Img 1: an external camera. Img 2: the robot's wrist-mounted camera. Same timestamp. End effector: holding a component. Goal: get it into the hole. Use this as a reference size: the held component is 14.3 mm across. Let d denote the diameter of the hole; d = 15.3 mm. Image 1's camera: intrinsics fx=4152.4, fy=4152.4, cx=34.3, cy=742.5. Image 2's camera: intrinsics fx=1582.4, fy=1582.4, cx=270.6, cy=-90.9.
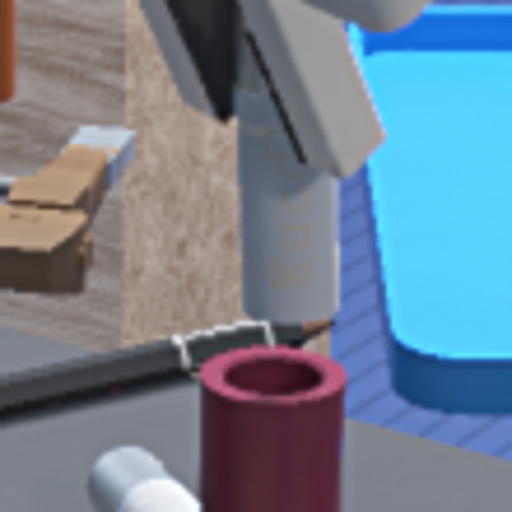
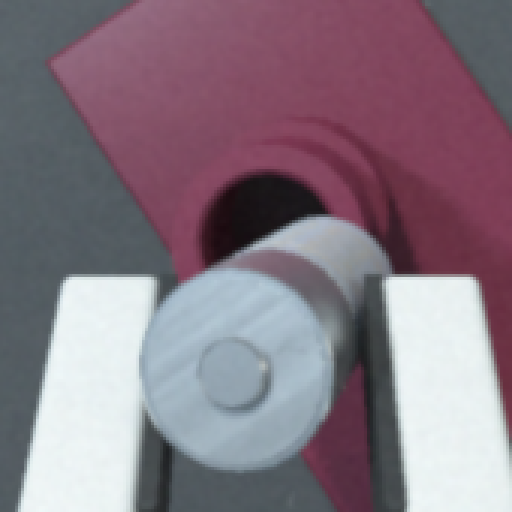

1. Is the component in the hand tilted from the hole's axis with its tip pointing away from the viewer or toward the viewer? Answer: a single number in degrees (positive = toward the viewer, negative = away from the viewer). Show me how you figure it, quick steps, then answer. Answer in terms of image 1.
Tip at (291, 310)
20 mm back along its center line: (287, 179)
If it were straight, that would be at (295, 181)
The difference has a component of 2.8 px away from the viewer
At about 2.36 px/mm, that's 2.8 / 2.36 = 1.2 mm
Its rear end leans asin(1.2 / 20) = 3° that way, so its tip points toward the viewer
Answer: 3

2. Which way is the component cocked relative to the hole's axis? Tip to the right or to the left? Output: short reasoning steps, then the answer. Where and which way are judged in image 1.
Tip at (291, 310)
20 mm back along its center line: (287, 179)
If it were straight, that would be at (295, 181)
The difference has a component of 7.8 px to the left
At about 6.91 px/mm, that's 7.8 / 6.91 = 1.1 mm
Its rear end leans asin(1.1 / 20) = 3° that way, so its tip points to the right
Answer: Right

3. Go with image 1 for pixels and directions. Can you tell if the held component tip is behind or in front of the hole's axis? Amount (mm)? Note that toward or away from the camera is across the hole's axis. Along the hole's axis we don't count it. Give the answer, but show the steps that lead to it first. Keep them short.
Tip at (291, 310), hole at (273, 374)
Gap along the axis ≈ 13.1 mm
Pushed straight in, it lands at (289, 393)
Its miss has a component of 18.6 px toward the viewer
Scale that way ≈ 2.58 px/mm
Offset = 18.6 / 2.58 = 7.2 mm
Answer: 7.2 mm in front
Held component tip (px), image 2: (324, 287)
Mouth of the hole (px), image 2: (268, 243)
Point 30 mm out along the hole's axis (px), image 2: (241, 273)
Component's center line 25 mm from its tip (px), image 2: (287, 321)
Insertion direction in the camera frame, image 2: [0.08, 0.12, 0.99]
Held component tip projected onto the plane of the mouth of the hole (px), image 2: (329, 273)
